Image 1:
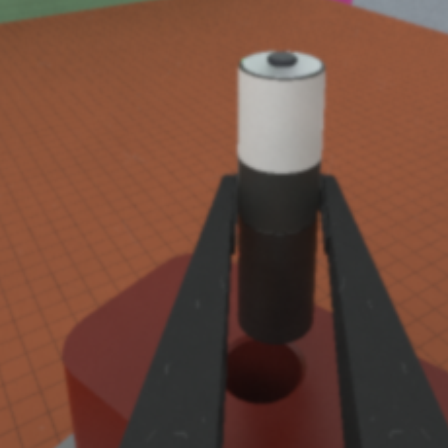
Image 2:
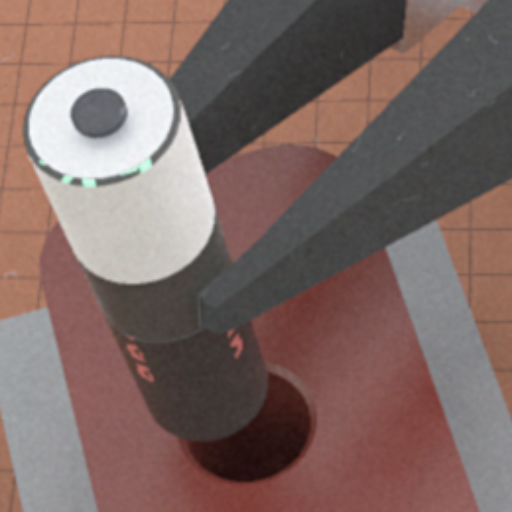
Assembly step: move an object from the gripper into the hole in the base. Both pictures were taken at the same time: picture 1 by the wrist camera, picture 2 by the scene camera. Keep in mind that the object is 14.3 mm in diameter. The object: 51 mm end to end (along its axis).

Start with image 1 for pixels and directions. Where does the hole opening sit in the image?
[261, 365]
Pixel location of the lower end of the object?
[275, 317]
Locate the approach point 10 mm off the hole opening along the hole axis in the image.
[260, 322]
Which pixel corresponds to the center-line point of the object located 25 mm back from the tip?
[278, 198]
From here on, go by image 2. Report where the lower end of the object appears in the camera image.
[207, 387]
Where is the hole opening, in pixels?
[246, 422]
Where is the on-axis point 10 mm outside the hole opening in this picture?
[235, 381]
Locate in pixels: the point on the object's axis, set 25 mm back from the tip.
[160, 269]
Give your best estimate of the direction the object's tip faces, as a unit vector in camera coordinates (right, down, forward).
[0.09, 0.43, 0.90]
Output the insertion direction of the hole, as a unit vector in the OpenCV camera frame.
[0.05, 0.43, 0.90]
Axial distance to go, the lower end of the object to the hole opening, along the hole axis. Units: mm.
9.2 mm
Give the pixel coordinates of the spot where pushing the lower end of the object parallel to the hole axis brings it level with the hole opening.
[218, 423]
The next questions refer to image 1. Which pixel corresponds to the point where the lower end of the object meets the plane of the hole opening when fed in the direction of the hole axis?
[275, 357]
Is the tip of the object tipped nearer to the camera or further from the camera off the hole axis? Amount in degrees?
1° nearer
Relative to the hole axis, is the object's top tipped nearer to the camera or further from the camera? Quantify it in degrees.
1° further
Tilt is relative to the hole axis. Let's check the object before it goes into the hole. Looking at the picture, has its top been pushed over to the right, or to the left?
Right
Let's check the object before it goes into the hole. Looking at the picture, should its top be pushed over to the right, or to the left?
Left
